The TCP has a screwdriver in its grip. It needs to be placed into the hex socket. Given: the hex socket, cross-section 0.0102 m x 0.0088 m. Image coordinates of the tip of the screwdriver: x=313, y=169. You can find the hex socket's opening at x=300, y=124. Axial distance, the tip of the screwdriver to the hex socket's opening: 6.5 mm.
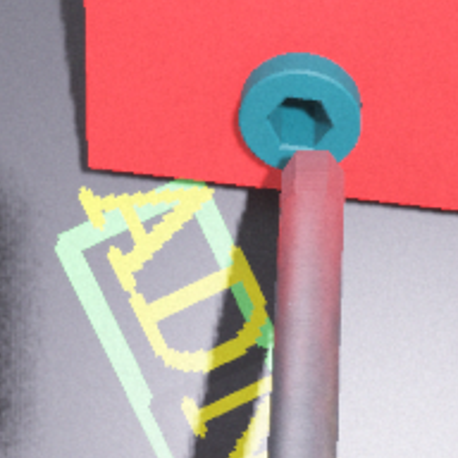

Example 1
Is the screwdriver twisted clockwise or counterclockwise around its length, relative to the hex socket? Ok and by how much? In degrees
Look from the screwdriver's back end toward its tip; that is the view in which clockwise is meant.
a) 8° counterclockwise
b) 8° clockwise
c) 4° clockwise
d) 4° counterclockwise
a
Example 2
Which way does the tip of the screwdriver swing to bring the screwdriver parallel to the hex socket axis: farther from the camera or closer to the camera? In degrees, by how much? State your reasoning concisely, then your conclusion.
If it were straight, the screwdriver would be seen about 40° from end-on
It's seen about 42° from end-on
Its back end leans 42 - 40 = 2° farther from the camera, so its tip points closer to the camera
Answer: farther, 2°
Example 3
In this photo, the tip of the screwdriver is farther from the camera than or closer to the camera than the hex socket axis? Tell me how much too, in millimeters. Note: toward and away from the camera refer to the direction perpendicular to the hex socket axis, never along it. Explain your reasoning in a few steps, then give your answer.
Tip at x=313, y=169, hex socket at x=300, y=124
Gap along the axis ≈ 6.5 mm
Pushed straight in, it lands at x=314, y=141
Its miss has a component of 15.9 px farther from the camera
Scale that way ≈ 5.3 px/mm
Offset = 15.9 / 5.3 = 3.0 mm
Answer: farther, 3.0 mm
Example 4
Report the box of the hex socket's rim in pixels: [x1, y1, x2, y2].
[269, 99, 331, 149]
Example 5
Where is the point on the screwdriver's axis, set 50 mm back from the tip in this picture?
x=303, y=421
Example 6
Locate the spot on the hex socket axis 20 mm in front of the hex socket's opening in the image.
x=296, y=213
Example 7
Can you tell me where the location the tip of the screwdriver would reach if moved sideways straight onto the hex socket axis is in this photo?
x=299, y=152
